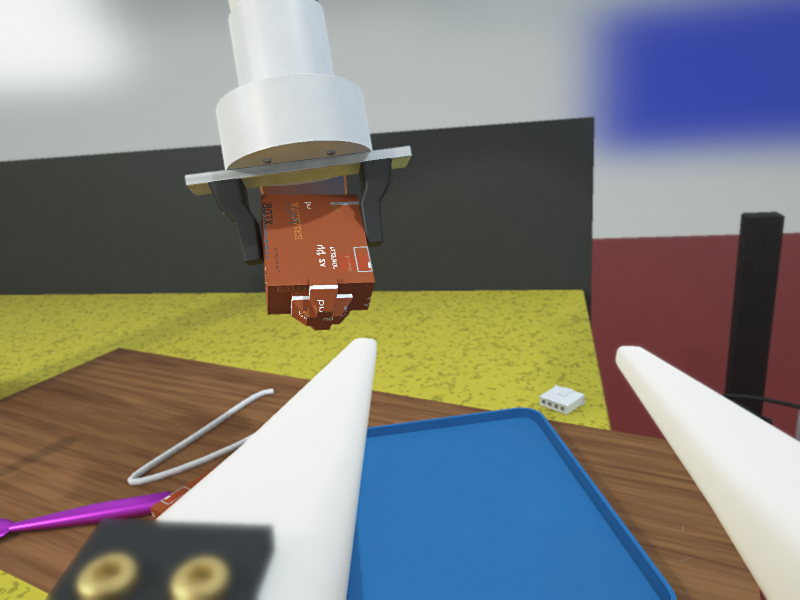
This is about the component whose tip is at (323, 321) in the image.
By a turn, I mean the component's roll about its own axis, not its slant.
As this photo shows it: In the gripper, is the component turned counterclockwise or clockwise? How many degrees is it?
Clockwise, 9.8°
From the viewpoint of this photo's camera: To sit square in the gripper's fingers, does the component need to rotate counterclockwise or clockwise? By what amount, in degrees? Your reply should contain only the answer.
Counterclockwise, 9.8°
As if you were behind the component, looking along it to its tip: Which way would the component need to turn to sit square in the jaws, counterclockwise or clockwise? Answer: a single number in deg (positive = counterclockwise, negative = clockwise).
-9.8
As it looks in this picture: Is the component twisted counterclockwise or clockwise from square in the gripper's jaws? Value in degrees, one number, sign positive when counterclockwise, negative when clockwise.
-9.8
